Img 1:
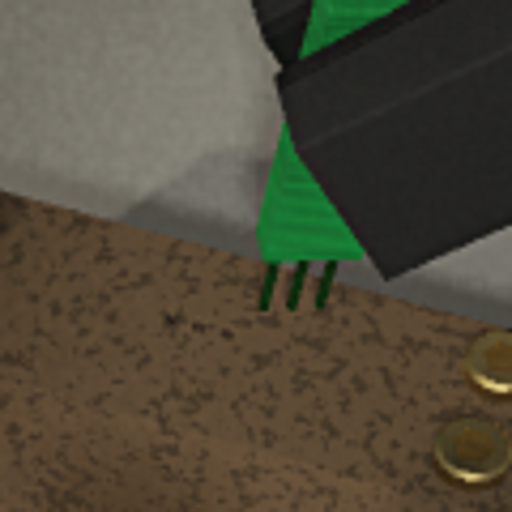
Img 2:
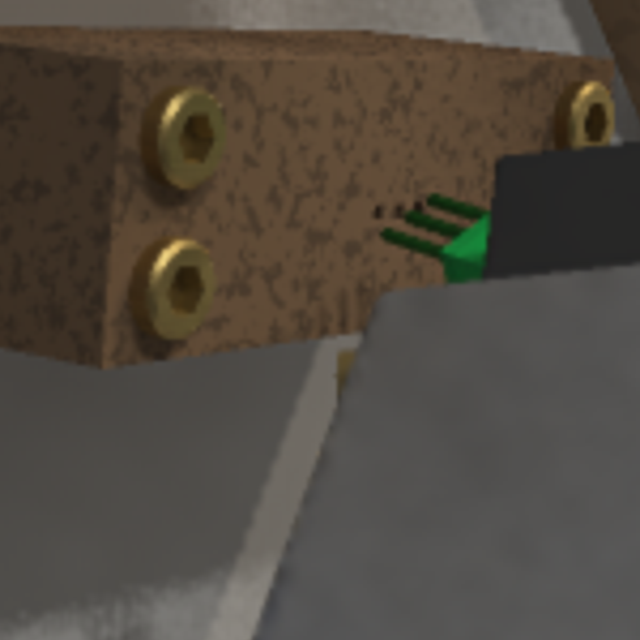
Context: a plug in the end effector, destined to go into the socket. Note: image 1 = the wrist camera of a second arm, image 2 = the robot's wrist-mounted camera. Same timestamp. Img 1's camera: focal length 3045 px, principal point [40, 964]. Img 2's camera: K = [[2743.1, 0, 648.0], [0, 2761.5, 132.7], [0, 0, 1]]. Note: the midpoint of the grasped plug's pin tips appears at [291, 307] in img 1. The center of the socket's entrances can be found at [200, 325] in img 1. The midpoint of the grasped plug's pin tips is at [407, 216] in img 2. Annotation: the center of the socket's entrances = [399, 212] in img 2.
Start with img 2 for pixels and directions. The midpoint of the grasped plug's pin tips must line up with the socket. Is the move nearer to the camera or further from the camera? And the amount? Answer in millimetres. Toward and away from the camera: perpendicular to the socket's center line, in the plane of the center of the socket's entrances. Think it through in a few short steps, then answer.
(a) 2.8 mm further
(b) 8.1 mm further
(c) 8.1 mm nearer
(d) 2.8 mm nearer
Img 2: tip at [407, 216], socket at [399, 212]
Img 1: tip at [291, 307], socket at [200, 325]
Let g be the gap along the axis, d the offset away from img 2's camera, and s the offset downward in img 2
s ≈ 0.2 mm
In img 2 it looks 0.6 mm out along the axis: 0.81 g + 0.58 d = 0.6
In img 1 it looks 7.6 mm across the axis (right is positive): -0.93 d + 0.35 s = 7.6
Solving: g = 6.5 mm, d = -8.1 mm
=> b
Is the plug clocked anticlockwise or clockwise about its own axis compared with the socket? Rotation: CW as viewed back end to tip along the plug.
Anticlockwise
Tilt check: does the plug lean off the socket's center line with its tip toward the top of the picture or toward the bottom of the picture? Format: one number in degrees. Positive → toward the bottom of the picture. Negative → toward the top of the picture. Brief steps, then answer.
Tip at [407, 216]
10 mm back along its center line: [513, 251]
If it were straight, that would be at [522, 234]
The difference has a component of 18.1 px toward the bottom of the picture
At about 14.33 px/mm, that's 18.1 / 14.33 = 1.3 mm
Its back end leans asin(1.3 / 10) = 7° that way, so its tip points toward the top of the picture
=> -7
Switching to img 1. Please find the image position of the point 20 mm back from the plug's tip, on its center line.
[340, 129]
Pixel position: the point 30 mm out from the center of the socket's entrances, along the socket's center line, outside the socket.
[226, 78]
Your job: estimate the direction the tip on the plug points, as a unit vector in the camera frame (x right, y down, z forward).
[-0.13, 0.54, 0.83]
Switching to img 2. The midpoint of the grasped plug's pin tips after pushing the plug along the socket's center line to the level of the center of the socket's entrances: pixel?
[335, 204]
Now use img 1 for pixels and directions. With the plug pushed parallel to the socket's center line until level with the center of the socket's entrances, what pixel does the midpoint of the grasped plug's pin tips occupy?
[284, 356]
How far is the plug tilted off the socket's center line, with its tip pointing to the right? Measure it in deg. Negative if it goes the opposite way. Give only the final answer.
-6
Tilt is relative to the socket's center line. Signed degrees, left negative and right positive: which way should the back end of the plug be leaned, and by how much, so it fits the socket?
-6°
